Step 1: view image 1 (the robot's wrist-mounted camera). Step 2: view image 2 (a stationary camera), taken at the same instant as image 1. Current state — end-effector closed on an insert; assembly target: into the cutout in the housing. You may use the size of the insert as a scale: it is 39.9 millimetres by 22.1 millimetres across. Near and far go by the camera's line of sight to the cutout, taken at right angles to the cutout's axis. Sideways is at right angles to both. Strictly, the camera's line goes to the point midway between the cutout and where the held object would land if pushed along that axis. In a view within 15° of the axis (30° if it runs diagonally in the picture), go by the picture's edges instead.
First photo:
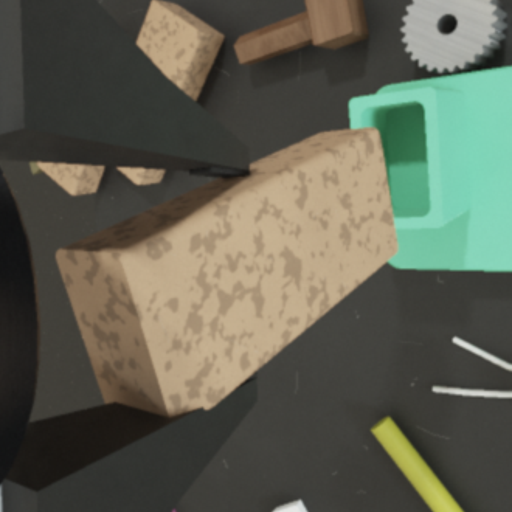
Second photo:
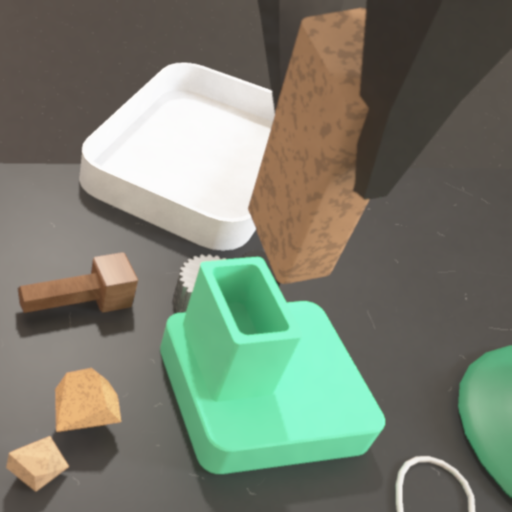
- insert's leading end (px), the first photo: (356, 193)
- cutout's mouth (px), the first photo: (394, 161)
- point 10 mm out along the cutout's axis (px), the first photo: (385, 163)
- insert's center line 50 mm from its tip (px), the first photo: (255, 256)
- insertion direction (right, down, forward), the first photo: [0.55, -0.17, 0.82]
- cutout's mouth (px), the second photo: (249, 297)
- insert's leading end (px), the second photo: (288, 238)
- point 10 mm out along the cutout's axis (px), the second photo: (255, 283)
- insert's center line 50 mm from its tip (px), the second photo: (320, 157)
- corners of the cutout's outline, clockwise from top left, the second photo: (210, 267), (257, 263), (292, 330), (241, 336)
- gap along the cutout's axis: 44 mm
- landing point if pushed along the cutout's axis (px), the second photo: (259, 308)
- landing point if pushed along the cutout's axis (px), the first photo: (401, 180)
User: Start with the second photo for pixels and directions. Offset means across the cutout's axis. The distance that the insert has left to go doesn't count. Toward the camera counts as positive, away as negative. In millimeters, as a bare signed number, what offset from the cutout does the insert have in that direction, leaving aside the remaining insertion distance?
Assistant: 4
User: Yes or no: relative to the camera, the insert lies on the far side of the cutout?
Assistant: No
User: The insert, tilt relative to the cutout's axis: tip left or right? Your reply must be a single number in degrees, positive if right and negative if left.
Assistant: 1
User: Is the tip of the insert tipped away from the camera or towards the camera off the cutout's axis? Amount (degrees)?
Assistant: away, 14°
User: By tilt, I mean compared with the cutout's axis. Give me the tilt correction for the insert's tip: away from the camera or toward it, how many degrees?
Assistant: Toward the camera, 14°
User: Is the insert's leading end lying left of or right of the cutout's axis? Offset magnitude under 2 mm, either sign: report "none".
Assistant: right
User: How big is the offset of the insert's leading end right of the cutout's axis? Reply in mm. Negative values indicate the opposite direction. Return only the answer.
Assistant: 6
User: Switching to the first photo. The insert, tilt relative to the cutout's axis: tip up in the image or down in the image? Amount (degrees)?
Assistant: up, 9°
